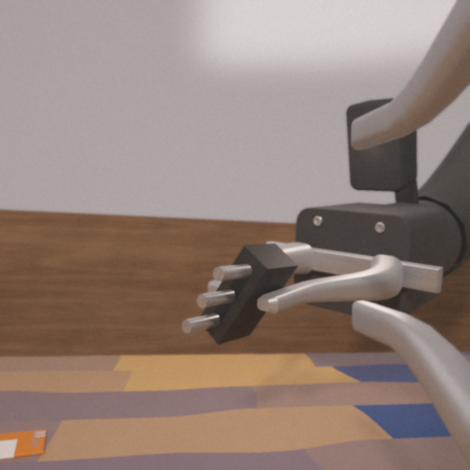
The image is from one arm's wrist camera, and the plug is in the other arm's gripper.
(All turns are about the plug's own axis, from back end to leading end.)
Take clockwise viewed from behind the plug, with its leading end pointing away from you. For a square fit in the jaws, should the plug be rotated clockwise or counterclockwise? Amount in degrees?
Clockwise, 32°

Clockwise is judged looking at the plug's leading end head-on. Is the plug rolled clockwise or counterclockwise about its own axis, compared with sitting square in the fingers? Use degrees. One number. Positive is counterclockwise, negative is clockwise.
-32
